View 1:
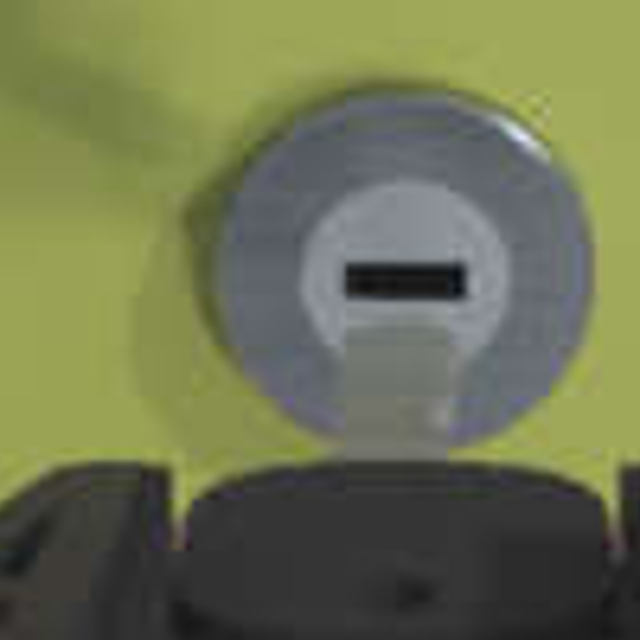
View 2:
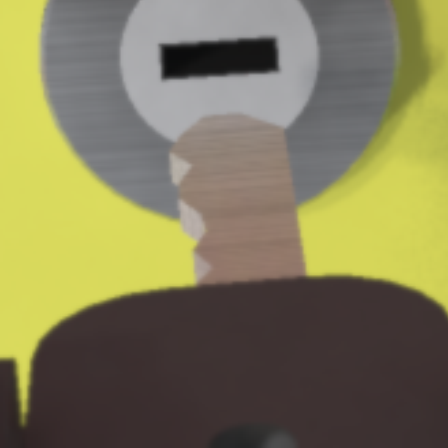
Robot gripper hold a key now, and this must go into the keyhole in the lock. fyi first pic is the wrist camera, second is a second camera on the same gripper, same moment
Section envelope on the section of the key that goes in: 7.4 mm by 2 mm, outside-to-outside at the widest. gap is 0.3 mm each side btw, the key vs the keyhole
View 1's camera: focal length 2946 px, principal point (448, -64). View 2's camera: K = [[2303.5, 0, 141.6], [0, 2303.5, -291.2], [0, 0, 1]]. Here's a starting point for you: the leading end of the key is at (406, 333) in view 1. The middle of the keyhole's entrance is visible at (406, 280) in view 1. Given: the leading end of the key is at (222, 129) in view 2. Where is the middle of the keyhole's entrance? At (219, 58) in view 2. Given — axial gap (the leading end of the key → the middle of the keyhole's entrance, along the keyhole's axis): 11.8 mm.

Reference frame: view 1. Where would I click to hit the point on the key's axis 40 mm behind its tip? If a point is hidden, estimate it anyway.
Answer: (394, 610)
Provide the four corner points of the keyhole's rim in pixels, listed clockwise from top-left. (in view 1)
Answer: (343, 261), (468, 262), (468, 299), (343, 298)
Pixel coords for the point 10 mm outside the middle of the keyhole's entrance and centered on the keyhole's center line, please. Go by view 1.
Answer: (406, 334)
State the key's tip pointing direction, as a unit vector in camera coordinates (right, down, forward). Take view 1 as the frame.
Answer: [0.00, -0.19, 0.98]
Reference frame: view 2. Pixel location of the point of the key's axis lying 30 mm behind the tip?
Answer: (243, 355)
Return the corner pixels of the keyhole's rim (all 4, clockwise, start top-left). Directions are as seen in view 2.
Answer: (158, 44), (277, 36), (279, 72), (161, 80)
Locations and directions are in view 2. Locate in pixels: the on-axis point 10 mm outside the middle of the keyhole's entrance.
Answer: (221, 108)
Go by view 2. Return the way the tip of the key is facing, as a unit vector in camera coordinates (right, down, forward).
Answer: [0.00, -0.20, 0.98]
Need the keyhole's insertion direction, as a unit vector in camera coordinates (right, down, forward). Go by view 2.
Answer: [0.02, -0.17, 0.98]
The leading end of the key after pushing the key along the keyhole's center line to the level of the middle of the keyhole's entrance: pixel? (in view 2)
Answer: (220, 67)
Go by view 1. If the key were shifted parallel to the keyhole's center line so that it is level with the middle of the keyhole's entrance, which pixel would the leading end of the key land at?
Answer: (406, 270)
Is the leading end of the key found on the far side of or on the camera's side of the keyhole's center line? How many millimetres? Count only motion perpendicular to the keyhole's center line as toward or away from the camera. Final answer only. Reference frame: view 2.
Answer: Far side, 1 mm
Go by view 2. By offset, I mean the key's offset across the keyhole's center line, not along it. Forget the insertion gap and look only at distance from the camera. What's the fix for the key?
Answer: Move it toward the camera.
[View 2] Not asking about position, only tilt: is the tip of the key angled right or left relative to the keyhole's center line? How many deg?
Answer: Left, 1°
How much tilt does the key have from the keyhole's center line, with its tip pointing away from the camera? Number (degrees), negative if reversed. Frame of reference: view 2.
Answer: -1
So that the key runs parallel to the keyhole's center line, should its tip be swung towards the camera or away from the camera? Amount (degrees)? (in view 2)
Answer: Away, 1°
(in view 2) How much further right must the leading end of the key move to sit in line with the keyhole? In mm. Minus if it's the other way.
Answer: 0
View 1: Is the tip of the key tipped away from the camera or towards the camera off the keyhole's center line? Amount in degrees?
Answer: Away, 1°
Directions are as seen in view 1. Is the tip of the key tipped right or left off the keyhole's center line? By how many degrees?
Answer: Right, 1°
